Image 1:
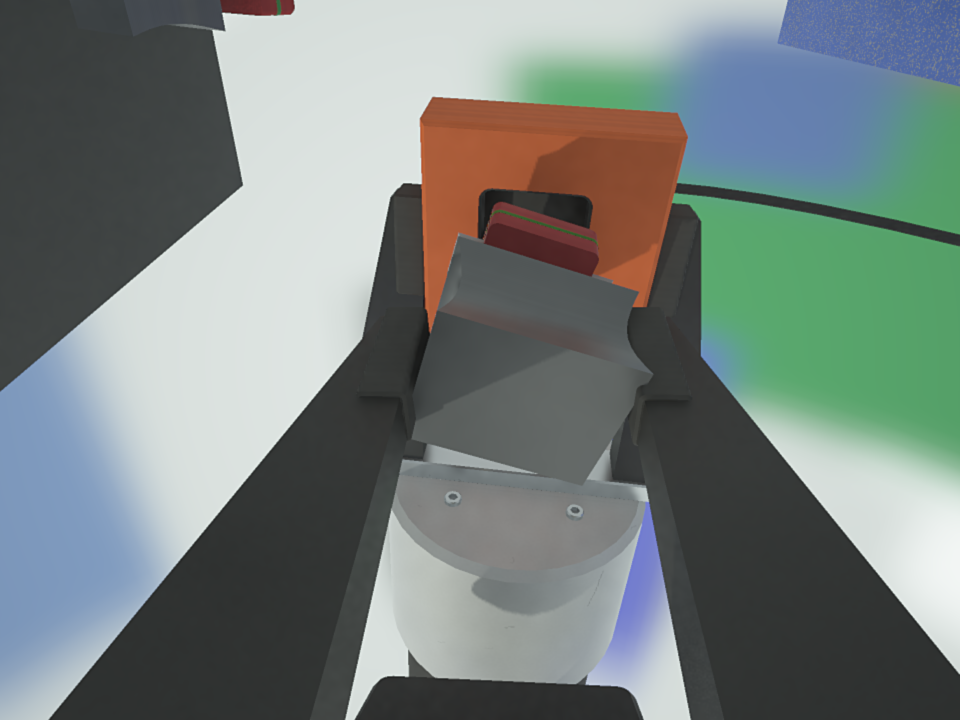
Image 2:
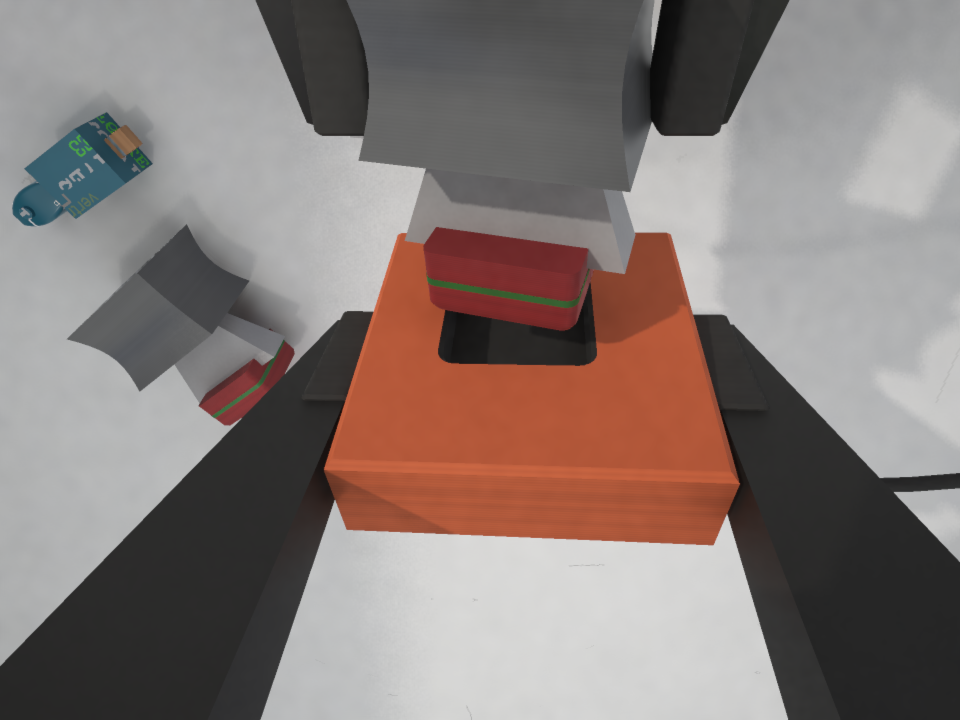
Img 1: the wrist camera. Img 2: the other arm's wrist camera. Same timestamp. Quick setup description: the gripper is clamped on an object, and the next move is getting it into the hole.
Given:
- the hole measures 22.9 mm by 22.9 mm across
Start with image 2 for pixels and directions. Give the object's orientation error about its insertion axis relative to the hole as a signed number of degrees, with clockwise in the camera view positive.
14°

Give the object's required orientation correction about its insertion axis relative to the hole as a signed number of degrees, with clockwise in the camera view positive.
-14°

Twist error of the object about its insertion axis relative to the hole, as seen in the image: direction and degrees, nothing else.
clockwise 14°

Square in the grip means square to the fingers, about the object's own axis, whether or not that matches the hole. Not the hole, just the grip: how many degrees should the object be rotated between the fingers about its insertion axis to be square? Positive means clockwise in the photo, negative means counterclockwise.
-18°

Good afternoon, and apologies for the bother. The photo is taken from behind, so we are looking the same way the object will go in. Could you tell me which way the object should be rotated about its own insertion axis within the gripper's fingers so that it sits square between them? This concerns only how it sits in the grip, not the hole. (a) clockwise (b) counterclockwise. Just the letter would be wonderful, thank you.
b
